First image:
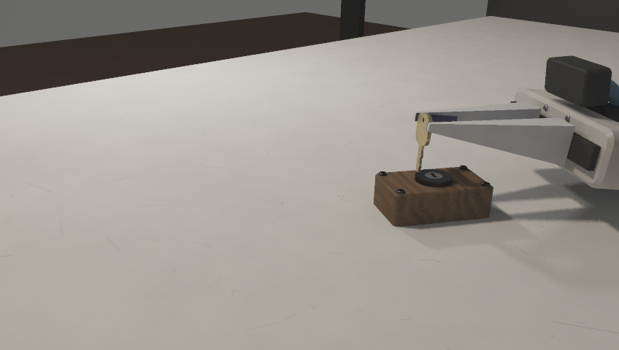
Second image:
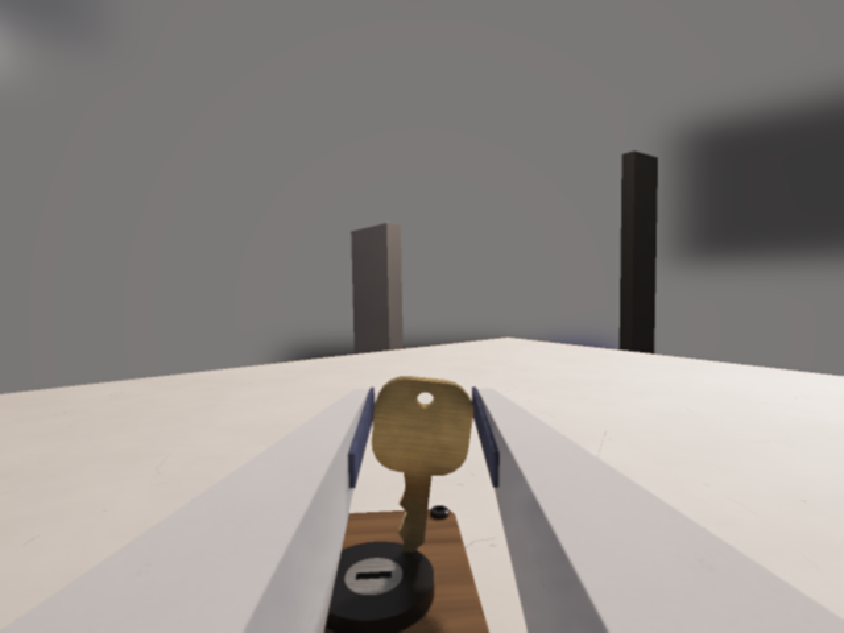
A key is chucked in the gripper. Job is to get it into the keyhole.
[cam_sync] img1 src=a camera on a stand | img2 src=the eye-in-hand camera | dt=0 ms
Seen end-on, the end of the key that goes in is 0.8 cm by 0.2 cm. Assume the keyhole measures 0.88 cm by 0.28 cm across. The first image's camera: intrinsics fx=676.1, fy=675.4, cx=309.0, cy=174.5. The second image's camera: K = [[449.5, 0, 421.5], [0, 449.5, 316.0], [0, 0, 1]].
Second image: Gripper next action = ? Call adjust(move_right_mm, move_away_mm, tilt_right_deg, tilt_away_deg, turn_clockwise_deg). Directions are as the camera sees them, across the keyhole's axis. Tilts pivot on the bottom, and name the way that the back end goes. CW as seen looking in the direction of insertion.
adjust(-8.8, -9.3, -7, 6, -4)
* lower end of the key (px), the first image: x=418, y=172
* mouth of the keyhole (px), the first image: x=433, y=175
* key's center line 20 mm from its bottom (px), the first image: x=421, y=147
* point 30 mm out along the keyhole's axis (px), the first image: x=437, y=139
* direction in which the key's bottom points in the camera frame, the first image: [-0.09, 0.97, 0.23]
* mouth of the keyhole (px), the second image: x=373, y=575
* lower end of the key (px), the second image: x=407, y=549
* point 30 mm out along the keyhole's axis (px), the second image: x=370, y=455
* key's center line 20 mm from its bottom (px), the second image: x=415, y=480
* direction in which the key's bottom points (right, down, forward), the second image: [-0.11, 0.98, 0.16]
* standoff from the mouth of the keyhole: 0.4 mm
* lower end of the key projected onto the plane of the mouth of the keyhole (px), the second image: x=407, y=550
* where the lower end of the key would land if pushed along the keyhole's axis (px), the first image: x=418, y=172
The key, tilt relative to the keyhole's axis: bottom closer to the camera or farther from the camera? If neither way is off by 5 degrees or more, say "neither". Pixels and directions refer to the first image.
closer
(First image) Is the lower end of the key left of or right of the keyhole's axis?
left
